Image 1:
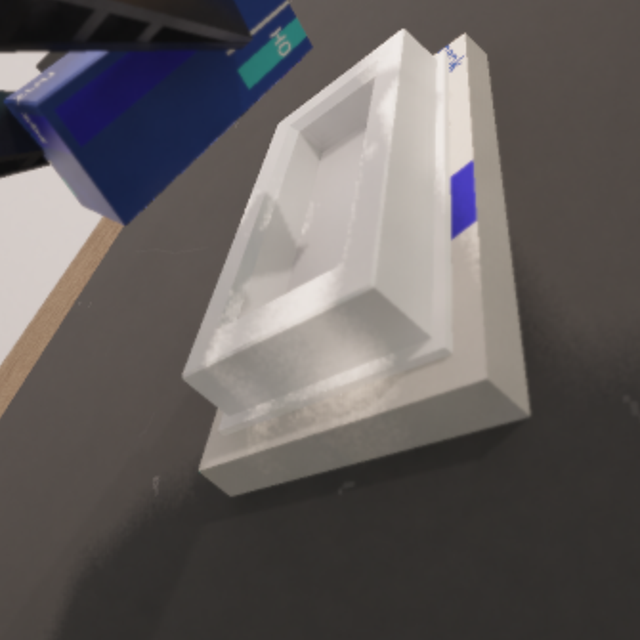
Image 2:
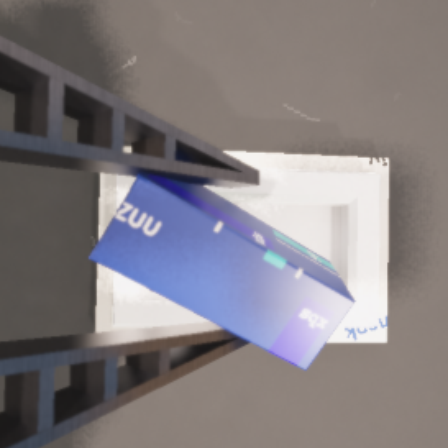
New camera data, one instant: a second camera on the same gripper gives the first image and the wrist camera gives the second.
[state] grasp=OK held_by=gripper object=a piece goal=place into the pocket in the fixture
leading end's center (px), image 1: [203, 125]
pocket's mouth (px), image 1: [308, 176]
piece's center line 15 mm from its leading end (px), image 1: [158, 56]
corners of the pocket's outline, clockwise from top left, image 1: [293, 126], [370, 68], [334, 259], [227, 316]
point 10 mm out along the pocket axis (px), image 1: [270, 142]
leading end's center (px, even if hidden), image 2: [224, 241]
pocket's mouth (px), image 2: [252, 246]
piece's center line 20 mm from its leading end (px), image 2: [228, 275]
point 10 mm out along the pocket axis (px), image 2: [255, 246]
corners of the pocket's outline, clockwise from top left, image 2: [150, 196], [350, 203], [349, 294], [147, 292]
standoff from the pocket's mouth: 23.2 mm
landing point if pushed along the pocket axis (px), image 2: [220, 242]
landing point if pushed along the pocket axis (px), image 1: [296, 208]

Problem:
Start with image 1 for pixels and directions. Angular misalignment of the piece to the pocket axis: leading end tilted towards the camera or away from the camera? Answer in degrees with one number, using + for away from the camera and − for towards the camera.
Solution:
12

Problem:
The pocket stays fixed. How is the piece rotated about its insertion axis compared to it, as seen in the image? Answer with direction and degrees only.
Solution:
clockwise 30 degrees

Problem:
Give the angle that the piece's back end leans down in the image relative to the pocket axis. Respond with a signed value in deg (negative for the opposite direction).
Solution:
-15

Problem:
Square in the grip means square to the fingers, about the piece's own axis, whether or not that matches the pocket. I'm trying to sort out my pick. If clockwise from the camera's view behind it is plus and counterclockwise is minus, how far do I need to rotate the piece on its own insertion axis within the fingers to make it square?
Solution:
-30°

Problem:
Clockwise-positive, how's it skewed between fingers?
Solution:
+30°

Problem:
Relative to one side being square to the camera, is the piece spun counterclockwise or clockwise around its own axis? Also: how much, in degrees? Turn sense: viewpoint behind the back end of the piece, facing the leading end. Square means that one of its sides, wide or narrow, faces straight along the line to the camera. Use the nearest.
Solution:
counterclockwise, 24°

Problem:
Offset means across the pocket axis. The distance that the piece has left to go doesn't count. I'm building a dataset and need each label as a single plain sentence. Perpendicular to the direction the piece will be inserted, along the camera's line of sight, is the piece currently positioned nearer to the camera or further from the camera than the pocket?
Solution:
It is positioned nearer to the camera.

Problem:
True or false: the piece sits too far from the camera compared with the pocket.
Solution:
False

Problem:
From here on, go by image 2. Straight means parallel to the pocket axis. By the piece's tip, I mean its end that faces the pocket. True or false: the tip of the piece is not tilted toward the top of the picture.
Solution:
False

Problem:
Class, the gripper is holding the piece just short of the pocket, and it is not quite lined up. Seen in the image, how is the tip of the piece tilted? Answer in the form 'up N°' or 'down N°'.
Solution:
up 19°
